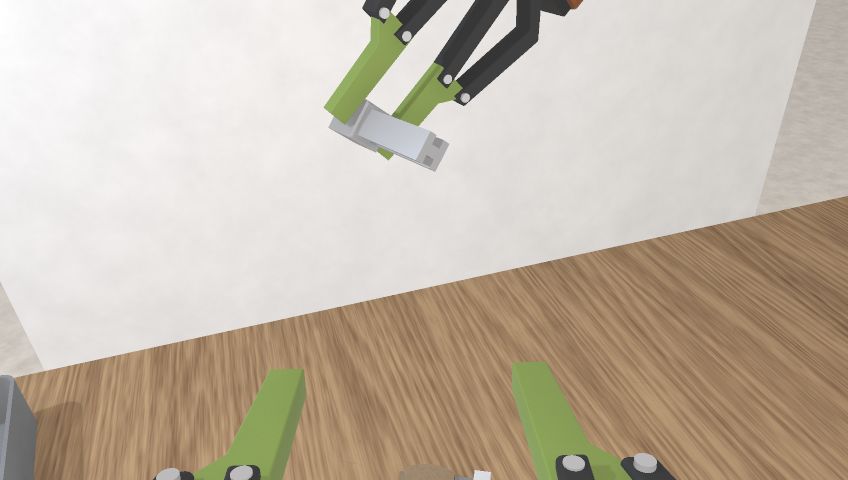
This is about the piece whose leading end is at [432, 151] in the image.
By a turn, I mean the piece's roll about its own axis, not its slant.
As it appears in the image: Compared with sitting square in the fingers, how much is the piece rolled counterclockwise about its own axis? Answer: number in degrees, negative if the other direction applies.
8
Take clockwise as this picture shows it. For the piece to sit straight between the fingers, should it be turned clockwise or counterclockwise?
clockwise
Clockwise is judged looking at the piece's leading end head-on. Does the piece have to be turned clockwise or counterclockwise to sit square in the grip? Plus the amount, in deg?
8 deg clockwise
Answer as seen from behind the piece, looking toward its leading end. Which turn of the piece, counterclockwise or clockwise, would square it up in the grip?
counterclockwise
